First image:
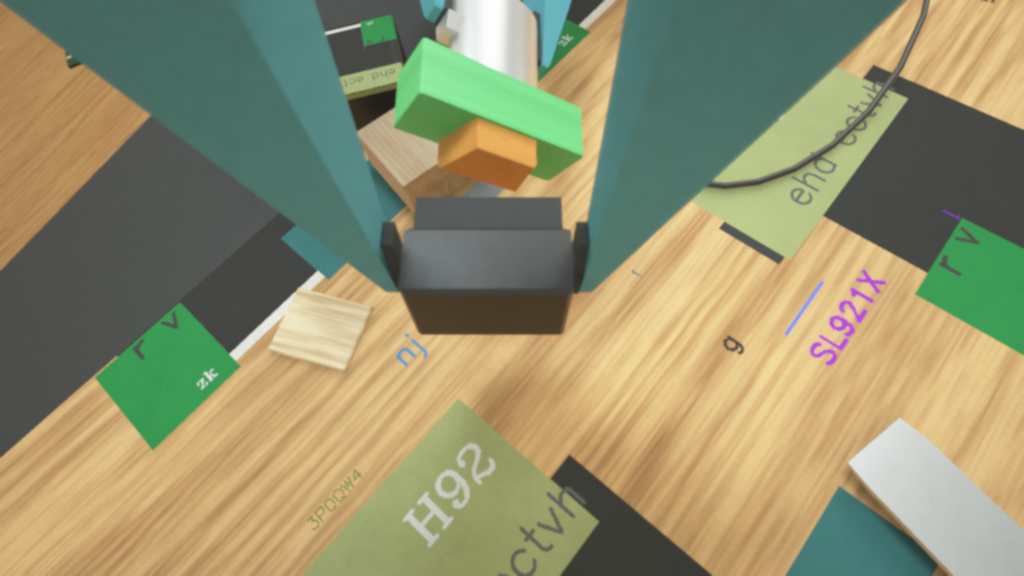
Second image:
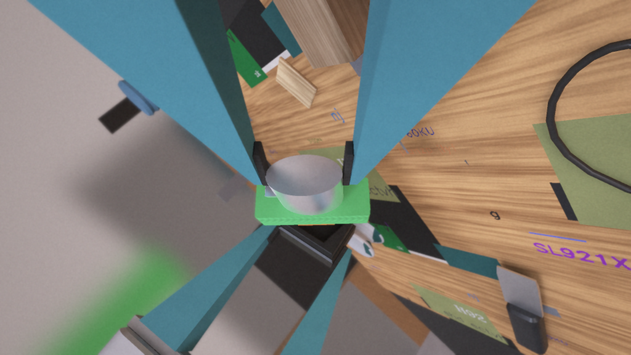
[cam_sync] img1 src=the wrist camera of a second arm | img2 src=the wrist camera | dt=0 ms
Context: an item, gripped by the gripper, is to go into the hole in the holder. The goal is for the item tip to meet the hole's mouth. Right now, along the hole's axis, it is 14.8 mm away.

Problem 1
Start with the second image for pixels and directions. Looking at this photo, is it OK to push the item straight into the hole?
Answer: Not yet. Swing the item's tail end 4.6 degrees right and 6.7 degrees away from the camera, pivoting on its leading end. Twist it 33.5 degrees clockwise, as seen from its tail end. Then push it straight in.
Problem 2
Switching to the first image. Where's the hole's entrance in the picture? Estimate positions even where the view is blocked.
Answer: (490, 222)
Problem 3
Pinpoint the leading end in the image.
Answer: (492, 169)
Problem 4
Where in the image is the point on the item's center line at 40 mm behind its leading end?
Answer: (494, 37)
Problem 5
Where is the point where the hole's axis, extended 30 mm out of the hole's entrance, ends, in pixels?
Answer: (492, 123)
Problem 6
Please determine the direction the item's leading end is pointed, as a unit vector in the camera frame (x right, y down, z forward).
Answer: [0.00, 0.95, -0.30]
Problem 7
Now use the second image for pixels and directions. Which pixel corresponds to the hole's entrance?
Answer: (317, 220)
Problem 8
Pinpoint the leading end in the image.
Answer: (316, 211)
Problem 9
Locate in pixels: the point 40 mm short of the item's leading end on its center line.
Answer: (306, 183)
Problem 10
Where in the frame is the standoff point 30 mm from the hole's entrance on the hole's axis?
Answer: (316, 197)
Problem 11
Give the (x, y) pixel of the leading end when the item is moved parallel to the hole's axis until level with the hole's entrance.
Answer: (316, 221)
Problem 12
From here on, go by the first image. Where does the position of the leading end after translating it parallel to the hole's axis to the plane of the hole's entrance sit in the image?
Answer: (491, 221)
